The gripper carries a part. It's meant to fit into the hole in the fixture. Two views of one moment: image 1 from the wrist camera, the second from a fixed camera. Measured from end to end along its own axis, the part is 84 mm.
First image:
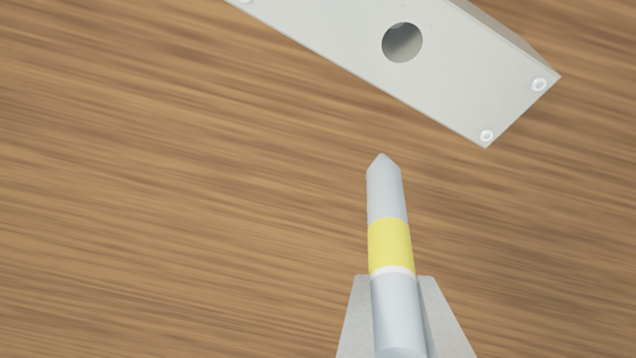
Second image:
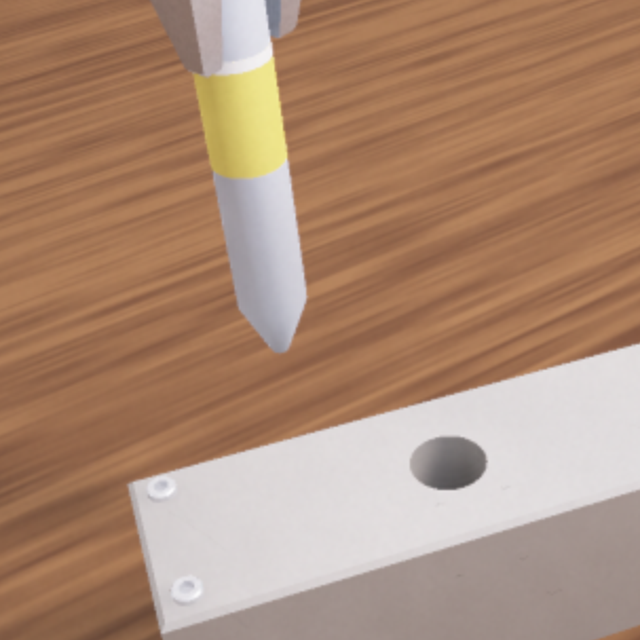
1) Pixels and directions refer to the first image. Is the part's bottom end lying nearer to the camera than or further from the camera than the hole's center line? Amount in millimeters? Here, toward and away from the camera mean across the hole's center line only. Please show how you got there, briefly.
The first image: tip at (381, 156), hole at (401, 43)
The second image: tip at (280, 348), hole at (448, 462)
Let g be the gap along the axis, d the offset away from the first image's camera, and s the offset to the right in the first image
s ≈ -12.9 mm
In the first image it looks 39.3 mm out along the axis: 0.34 g + 0.93 d + 0.13 s = 39.3
In the second image it looks 24.0 mm out along the axis: 0.72 g + 0.34 d - 0.61 s = 24.0
Solving: g = 1.9 mm, d = 43.4 mm
=> Further, 43.4 mm
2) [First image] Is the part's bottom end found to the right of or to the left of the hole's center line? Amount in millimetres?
Left, 12.9 mm
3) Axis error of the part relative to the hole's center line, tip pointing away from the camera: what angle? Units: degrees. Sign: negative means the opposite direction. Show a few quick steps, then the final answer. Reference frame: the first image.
Tip at (381, 156)
50 mm back along its center line: (389, 251)
If it were straight, that would be at (389, 250)
The difference has a component of 0.2 px further from the camera
At about 2.16 px/mm, that's 0.2 / 2.16 = 0.1 mm
Its back end leans asin(0.1 / 50) = 0° that way
=> 0
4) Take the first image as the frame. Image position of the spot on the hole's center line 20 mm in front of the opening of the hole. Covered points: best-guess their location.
(408, 66)
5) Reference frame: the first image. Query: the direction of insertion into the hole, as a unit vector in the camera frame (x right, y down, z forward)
[0.09, -0.64, 0.76]
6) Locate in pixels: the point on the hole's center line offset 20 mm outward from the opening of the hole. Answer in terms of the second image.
(443, 375)
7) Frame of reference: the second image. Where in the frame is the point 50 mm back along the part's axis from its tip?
(241, 116)
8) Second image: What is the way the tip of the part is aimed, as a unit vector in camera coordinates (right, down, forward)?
[0.06, 0.77, 0.64]
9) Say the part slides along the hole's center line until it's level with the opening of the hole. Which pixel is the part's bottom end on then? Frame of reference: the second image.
(281, 356)
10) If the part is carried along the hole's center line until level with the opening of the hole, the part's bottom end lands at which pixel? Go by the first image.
(381, 153)
